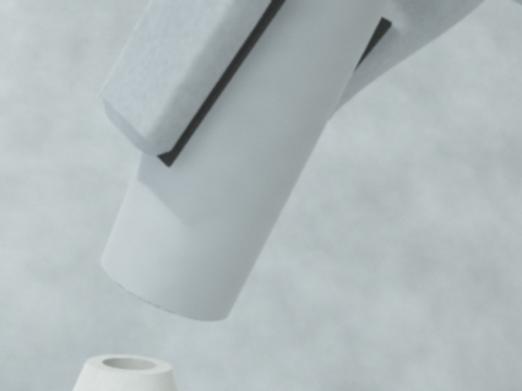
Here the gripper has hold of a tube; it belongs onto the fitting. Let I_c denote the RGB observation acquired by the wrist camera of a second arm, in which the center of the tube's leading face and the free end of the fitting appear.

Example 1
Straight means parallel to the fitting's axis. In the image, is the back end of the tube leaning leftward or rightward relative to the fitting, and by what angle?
Rightward, 18°
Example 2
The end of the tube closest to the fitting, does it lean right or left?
It leans left.
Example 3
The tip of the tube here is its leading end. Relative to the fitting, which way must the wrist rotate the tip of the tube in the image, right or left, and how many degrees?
Right, 18 degrees
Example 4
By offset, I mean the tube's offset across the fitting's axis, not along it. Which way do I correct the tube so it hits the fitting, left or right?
left
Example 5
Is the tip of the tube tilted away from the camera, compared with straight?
Yes
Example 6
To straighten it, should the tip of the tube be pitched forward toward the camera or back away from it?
The tip should be pitched forward toward the camera.
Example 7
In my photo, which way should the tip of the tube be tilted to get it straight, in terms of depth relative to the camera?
Toward the camera
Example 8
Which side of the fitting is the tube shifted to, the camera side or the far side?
The far side, 6.5 mm.
